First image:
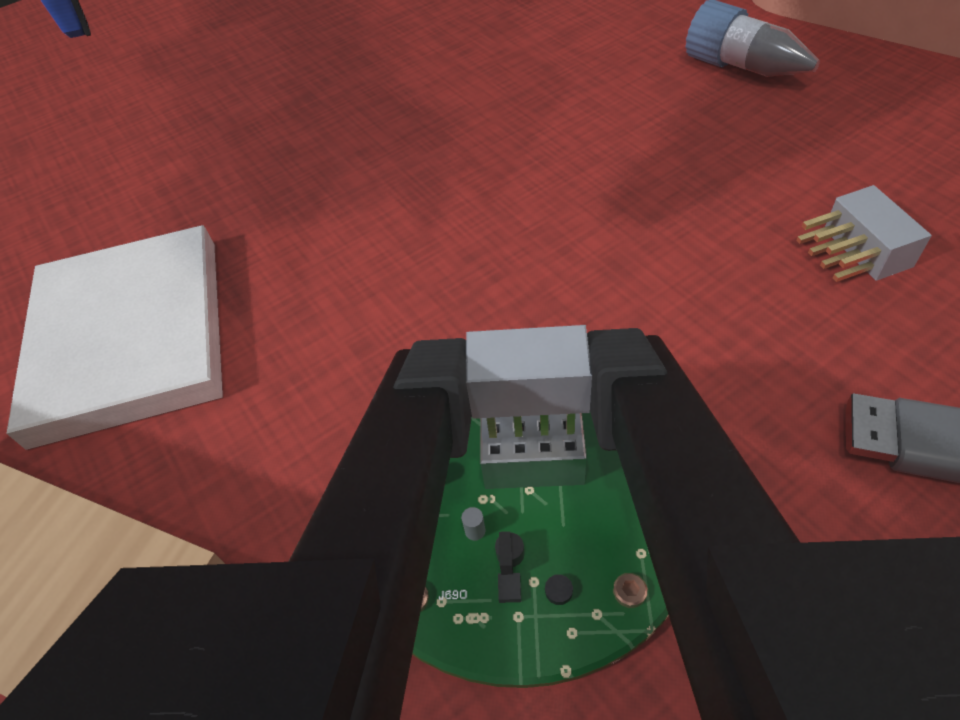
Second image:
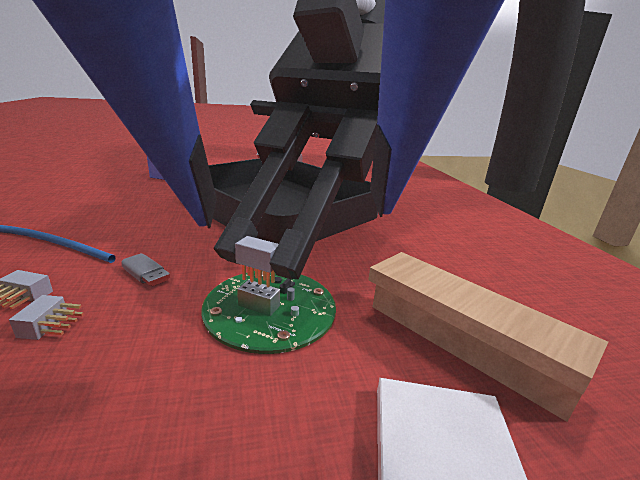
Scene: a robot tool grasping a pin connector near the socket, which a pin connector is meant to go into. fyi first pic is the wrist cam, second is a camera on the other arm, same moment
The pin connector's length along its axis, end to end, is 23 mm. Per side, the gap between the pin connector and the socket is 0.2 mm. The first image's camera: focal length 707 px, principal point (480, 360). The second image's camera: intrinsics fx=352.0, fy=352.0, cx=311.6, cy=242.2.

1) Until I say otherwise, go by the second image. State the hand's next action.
It's lined up and straight, so guide it straight in.
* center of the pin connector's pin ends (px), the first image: (531, 421)
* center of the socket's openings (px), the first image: (531, 436)
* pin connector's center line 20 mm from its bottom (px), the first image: (527, 361)
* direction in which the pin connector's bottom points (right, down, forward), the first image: [0.09, 0.60, 0.79]
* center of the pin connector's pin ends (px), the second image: (258, 280)
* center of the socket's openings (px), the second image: (258, 288)
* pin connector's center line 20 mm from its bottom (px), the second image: (258, 248)
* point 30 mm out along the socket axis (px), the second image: (258, 240)
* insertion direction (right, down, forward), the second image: [-0.06, 0.90, 0.43]
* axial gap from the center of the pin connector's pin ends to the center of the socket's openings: 5 mm
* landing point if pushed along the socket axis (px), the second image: (258, 288)
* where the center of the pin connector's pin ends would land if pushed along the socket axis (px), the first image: (531, 435)
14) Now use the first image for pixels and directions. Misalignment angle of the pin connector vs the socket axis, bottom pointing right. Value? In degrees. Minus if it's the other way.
0.0
